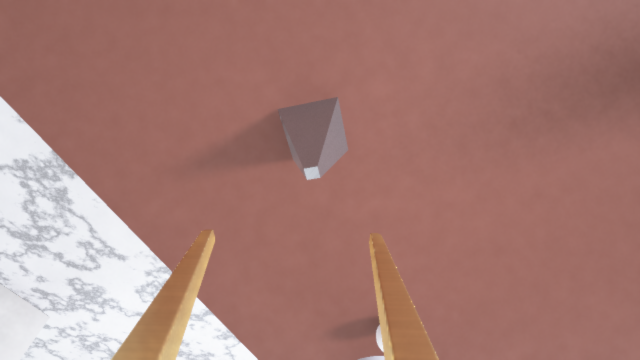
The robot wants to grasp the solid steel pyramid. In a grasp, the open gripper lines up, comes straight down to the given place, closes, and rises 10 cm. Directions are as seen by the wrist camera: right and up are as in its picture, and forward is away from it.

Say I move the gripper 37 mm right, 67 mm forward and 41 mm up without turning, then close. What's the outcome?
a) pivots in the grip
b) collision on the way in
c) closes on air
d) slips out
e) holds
b

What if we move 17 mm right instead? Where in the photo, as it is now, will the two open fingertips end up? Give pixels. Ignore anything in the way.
(256, 234) and (412, 237)

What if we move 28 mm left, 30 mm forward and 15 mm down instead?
(176, 256) and (303, 258)
